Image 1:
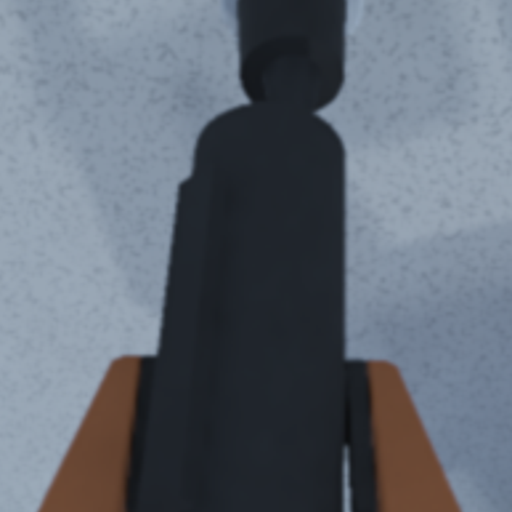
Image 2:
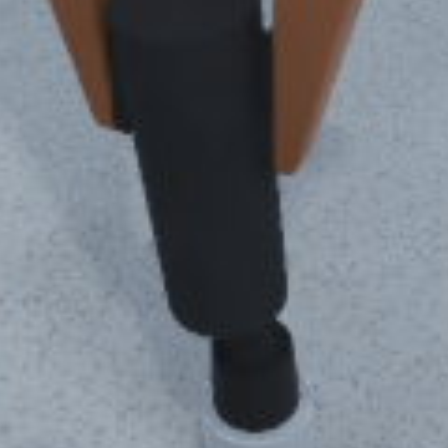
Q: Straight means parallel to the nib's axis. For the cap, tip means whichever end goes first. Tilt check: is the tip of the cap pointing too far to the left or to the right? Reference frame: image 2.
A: right
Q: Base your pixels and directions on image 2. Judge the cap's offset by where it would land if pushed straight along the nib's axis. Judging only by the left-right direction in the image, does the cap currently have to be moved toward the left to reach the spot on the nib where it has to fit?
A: No
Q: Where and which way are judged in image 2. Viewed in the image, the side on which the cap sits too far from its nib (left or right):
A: Left
